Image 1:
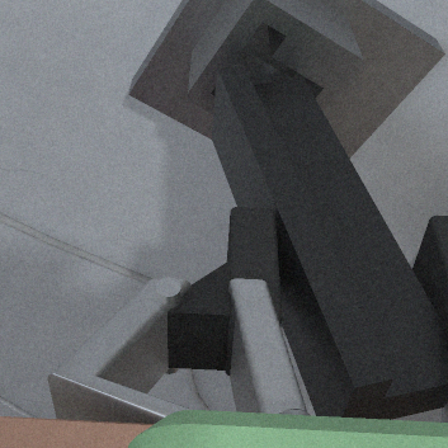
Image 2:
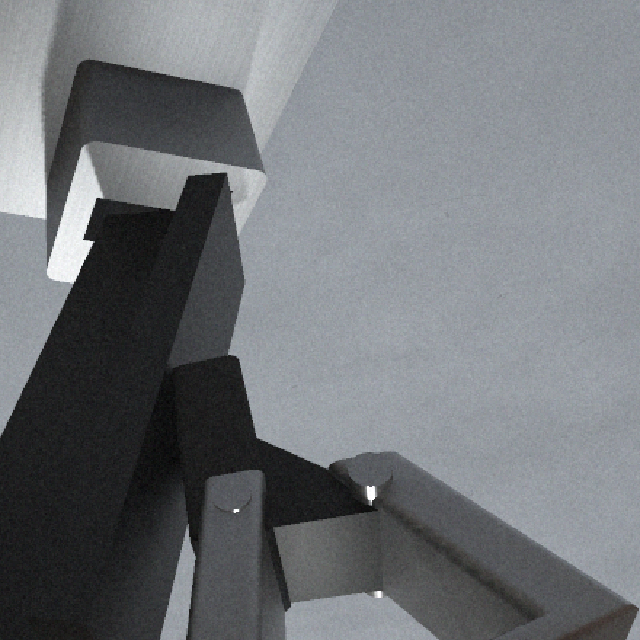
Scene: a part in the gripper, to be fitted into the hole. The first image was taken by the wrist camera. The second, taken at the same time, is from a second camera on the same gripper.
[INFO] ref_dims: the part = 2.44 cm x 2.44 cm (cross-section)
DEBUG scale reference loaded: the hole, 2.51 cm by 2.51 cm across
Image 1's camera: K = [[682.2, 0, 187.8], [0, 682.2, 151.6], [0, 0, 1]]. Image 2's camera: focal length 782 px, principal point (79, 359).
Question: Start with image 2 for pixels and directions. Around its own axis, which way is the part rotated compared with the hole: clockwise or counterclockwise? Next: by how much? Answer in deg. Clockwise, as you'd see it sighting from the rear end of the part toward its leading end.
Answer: counterclockwise, 30.3 deg
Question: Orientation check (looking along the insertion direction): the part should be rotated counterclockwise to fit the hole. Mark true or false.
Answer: False
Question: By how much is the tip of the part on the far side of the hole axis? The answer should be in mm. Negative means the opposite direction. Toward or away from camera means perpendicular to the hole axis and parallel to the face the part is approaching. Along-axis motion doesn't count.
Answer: -3.1
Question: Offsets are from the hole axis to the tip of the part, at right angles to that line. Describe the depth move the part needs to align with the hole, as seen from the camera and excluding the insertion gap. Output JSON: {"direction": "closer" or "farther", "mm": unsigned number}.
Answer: {"direction": "farther", "mm": 3.1}
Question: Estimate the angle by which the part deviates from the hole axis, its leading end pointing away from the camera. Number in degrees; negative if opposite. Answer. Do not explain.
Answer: 9.3
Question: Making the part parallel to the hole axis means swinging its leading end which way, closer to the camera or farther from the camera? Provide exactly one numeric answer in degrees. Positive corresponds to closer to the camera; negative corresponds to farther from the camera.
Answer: 9.3
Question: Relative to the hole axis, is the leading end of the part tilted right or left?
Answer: right
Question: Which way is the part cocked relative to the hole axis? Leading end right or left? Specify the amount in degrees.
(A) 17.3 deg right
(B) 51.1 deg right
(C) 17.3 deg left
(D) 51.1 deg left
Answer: A
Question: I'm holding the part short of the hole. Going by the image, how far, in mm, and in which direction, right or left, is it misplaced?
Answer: 4.1 mm, right
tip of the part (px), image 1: (258, 99)
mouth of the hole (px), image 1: (274, 81)
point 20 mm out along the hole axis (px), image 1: (278, 119)
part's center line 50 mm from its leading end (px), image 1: (327, 246)
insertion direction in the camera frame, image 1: [0.05, -0.56, 0.83]
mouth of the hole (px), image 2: (150, 229)
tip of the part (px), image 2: (172, 234)
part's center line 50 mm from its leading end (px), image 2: (101, 429)
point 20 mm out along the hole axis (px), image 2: (160, 303)
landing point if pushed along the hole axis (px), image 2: (169, 214)
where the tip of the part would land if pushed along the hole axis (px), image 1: (257, 89)
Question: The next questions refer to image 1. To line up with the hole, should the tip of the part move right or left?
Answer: right
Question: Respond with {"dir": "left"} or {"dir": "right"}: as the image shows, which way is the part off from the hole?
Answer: {"dir": "left"}
